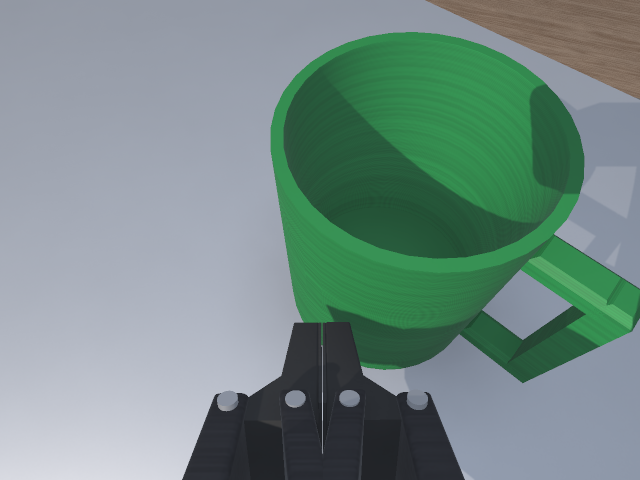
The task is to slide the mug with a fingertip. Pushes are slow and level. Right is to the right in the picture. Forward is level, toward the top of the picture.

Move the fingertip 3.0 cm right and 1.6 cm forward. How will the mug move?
It slides, and turns counterclockwise by about 20° (seen from above).
